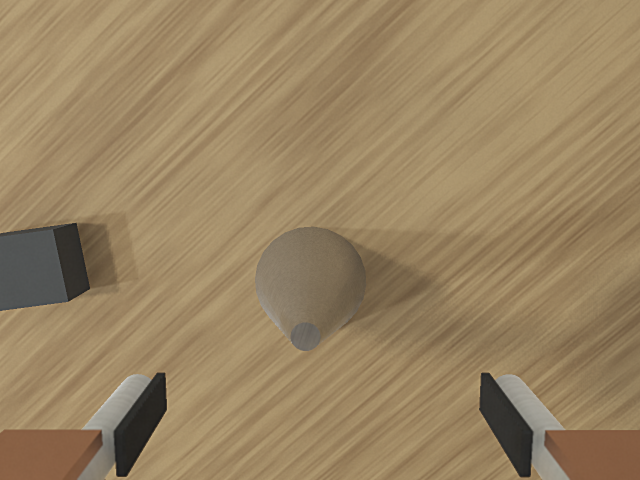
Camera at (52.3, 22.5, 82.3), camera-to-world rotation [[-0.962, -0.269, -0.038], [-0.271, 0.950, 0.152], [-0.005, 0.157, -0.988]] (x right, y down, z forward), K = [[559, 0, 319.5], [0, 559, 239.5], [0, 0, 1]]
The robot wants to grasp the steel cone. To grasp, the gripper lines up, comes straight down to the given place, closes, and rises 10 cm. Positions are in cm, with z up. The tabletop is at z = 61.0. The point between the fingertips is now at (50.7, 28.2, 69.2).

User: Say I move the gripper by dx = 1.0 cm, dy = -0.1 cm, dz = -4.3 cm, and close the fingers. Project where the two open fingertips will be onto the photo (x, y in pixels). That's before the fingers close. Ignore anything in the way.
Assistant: (174, 322) and (413, 322)

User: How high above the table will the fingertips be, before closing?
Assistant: 3.8 cm

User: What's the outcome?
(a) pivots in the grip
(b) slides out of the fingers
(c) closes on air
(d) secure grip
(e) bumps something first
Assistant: d
